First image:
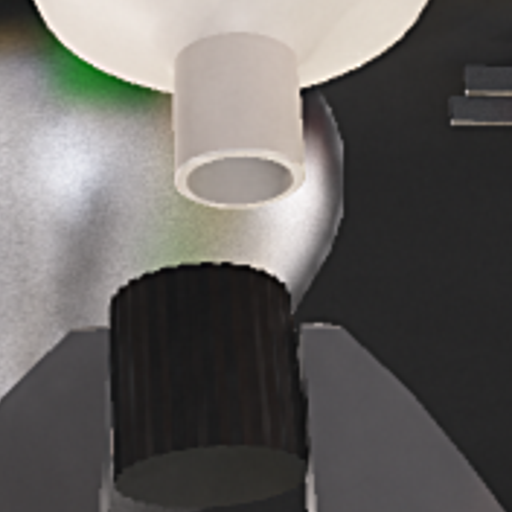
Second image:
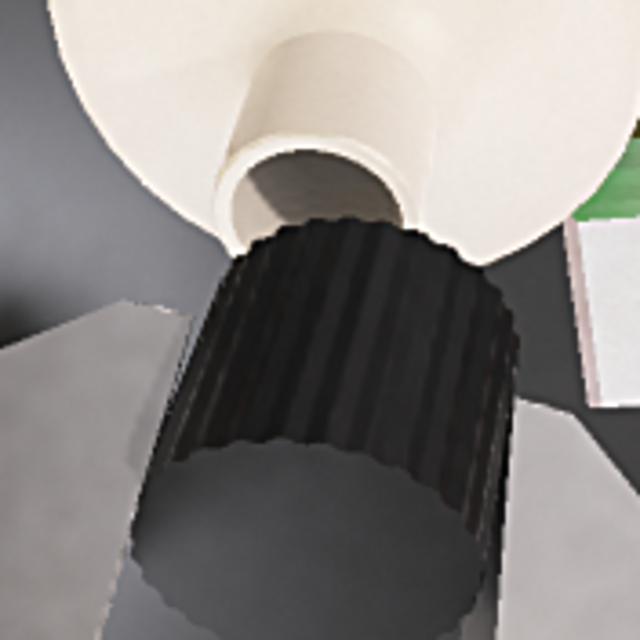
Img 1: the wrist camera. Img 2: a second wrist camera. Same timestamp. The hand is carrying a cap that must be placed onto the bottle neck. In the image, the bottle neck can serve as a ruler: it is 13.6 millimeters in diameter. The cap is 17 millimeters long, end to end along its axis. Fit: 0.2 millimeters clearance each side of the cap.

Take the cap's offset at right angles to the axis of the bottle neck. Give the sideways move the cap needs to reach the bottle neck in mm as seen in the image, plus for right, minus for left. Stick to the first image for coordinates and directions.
+4.4 mm

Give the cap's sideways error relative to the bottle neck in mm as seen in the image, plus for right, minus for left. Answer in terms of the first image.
-4.4 mm

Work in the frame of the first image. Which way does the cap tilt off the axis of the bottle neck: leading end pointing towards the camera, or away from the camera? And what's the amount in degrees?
Away, 4.5 degrees

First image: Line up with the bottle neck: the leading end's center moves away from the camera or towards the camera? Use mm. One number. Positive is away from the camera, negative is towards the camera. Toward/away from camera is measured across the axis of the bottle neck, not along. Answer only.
-1.8

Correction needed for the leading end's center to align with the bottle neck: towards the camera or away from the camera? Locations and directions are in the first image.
Towards

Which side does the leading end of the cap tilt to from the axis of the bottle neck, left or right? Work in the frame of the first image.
Left

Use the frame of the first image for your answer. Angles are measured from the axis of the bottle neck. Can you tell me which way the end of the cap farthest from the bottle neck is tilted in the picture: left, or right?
Right
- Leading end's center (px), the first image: [199, 303]
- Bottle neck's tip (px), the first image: [239, 181]
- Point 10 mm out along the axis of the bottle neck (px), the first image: [243, 272]
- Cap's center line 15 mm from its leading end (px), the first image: [210, 452]
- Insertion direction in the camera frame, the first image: [-0.02, -0.87, 0.49]
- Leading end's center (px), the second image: [369, 335]
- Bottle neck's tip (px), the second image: [317, 221]
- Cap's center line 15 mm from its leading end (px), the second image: [318, 523]
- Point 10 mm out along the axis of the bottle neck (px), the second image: [295, 313]
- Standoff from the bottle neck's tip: 12.5 mm
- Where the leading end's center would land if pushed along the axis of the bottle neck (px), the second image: [389, 218]
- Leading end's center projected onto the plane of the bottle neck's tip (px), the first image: [198, 190]

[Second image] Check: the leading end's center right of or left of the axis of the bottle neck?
Right

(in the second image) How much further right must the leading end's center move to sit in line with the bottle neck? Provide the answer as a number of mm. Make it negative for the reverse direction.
-4.5
